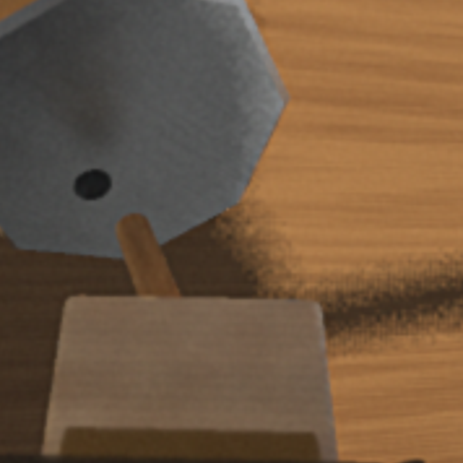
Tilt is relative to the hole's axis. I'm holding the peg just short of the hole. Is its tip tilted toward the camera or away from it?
Away from the camera.

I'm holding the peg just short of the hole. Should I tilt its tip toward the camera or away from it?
Toward the camera.

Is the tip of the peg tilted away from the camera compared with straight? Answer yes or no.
yes

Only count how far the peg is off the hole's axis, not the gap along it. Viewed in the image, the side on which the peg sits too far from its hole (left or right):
Right

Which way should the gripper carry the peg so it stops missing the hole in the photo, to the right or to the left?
It should carry it to the left.
